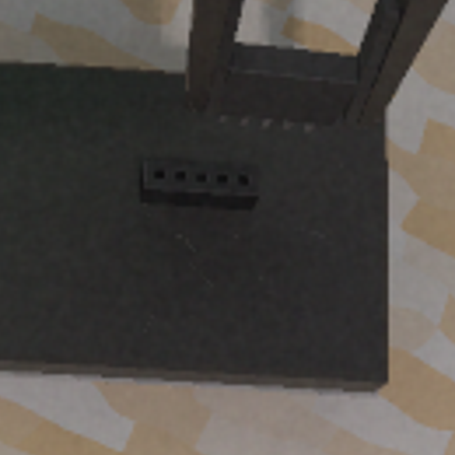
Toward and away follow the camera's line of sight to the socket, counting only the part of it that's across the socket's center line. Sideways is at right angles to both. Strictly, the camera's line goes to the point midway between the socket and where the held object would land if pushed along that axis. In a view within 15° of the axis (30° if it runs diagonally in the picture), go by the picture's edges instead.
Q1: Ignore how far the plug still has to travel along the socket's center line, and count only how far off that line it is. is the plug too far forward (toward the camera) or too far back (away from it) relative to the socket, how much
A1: too far back, 8 mm
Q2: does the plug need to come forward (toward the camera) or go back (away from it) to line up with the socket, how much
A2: forward, 8 mm
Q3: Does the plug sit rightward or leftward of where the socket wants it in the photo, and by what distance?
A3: Rightward, 6 mm
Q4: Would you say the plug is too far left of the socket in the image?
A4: No
